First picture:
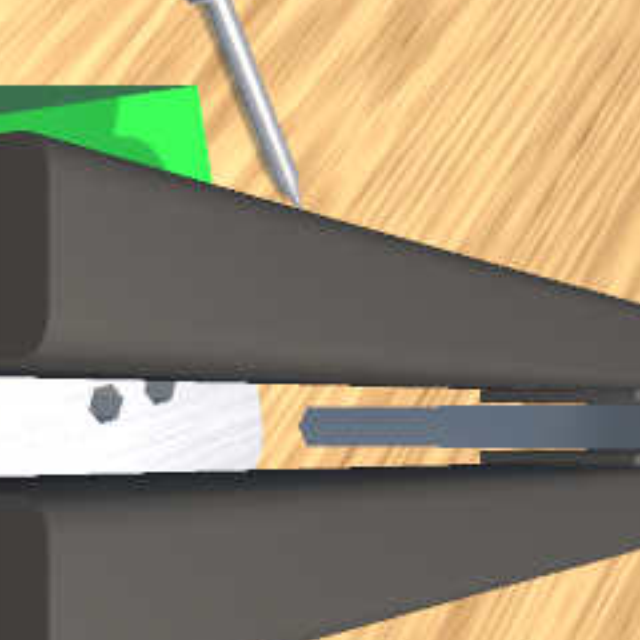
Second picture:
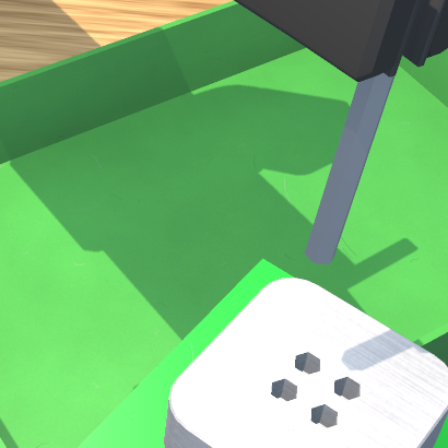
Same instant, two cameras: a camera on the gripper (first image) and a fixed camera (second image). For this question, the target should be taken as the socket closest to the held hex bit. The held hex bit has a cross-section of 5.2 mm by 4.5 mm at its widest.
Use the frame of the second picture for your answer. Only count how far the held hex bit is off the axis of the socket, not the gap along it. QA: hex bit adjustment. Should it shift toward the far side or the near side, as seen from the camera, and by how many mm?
Near side, 1.1 mm
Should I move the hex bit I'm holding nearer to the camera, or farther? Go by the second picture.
I should move it nearer.
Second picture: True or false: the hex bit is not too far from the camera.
False
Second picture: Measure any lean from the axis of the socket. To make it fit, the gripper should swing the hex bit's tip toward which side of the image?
Right
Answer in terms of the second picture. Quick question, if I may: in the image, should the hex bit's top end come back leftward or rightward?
It should come back 3° leftward.
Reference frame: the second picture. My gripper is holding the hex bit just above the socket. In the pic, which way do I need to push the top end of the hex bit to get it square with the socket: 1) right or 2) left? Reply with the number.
2
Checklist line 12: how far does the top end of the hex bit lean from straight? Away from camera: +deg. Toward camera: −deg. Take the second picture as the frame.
5°
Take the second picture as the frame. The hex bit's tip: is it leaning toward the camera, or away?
toward
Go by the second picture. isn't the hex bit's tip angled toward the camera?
yes
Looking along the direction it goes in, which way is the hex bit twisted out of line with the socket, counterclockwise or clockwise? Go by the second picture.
It's twisted 17° clockwise out of line.
